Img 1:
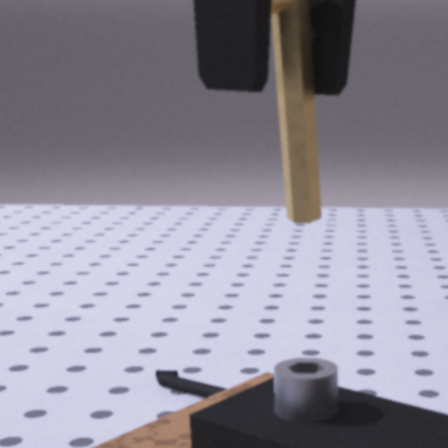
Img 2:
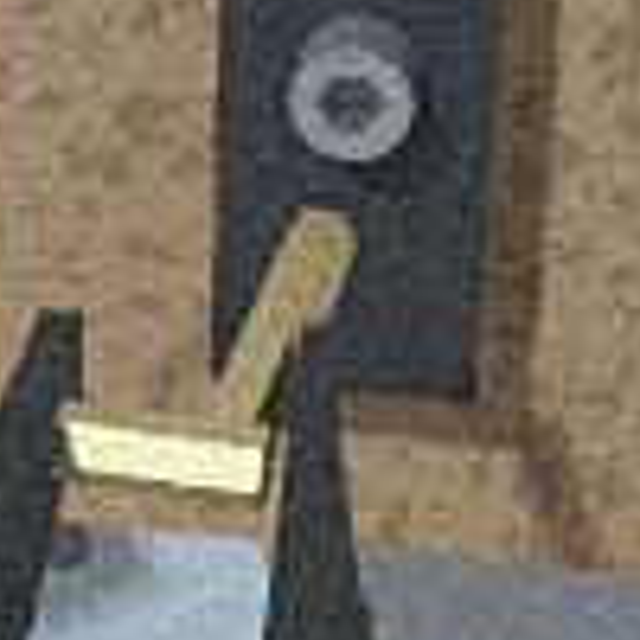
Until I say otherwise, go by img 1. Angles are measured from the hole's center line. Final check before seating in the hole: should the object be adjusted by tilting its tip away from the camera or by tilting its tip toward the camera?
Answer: It should be adjusted by tilting its tip 5° toward the camera.

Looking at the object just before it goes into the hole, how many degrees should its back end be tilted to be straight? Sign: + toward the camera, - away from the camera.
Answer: -5°

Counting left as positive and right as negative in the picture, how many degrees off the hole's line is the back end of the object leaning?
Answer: 3°

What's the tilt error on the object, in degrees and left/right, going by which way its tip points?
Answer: 3° right

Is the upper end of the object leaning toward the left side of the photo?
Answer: Yes
